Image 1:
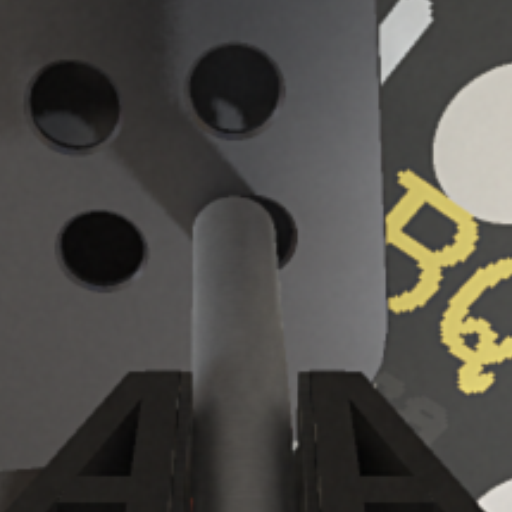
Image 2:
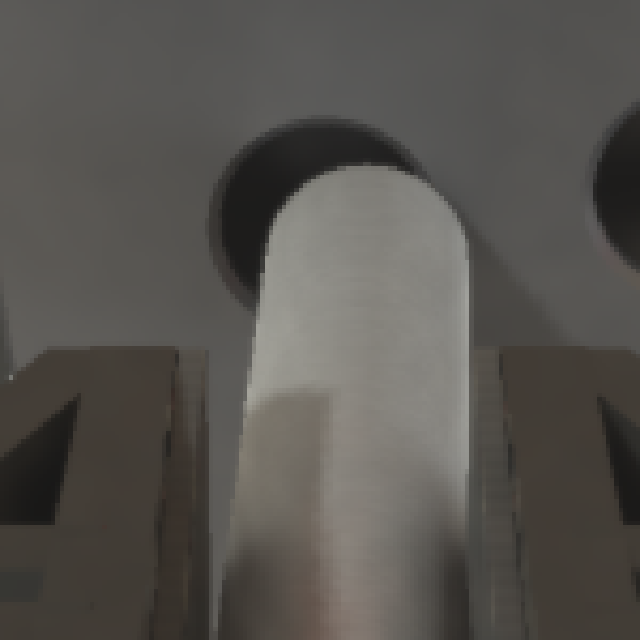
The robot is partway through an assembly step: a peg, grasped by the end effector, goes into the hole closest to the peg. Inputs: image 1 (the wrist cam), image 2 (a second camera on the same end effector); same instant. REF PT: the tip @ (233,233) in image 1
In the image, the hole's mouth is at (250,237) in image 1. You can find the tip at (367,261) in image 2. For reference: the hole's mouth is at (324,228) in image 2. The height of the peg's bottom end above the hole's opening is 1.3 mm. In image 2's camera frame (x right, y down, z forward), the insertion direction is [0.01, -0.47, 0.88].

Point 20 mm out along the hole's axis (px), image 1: (252,320)
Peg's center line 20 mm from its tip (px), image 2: (358,412)
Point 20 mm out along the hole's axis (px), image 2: (320,388)
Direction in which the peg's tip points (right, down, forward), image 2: [0.03, -0.45, 0.89]
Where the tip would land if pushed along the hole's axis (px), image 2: (367,252)
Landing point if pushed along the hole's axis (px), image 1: (233,228)

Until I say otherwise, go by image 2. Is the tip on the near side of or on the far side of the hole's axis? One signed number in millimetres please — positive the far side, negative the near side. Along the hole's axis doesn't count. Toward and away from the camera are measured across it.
1.3

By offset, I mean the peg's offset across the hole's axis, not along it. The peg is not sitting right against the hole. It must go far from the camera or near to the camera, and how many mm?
Near to the camera, by 1.3 mm.

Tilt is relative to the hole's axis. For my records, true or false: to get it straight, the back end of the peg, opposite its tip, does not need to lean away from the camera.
False

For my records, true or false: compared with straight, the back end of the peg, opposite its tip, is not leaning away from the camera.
True
